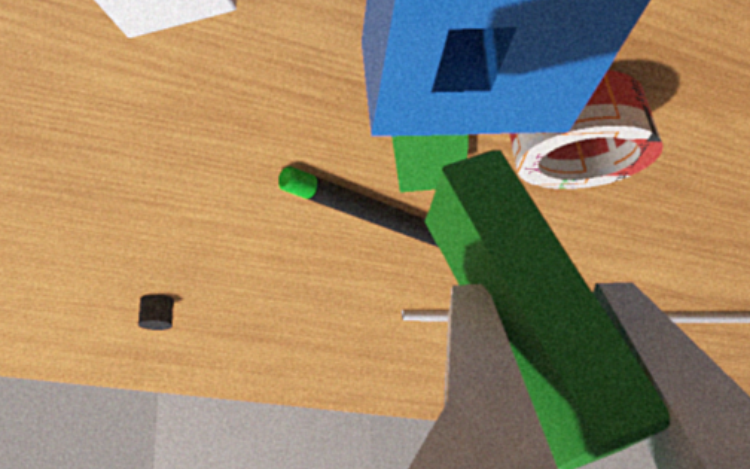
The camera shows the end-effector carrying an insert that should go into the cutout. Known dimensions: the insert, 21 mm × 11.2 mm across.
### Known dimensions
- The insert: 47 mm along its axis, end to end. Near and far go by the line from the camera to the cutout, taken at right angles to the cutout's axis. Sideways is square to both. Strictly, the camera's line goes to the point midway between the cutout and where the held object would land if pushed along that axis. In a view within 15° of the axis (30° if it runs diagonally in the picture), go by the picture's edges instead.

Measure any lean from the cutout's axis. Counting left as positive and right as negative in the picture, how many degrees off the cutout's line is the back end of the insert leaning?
-19°
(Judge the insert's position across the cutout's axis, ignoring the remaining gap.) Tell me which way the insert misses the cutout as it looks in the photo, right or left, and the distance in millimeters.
Left, 7 millimeters
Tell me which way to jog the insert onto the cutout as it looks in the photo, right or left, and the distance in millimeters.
Right, 7 millimeters
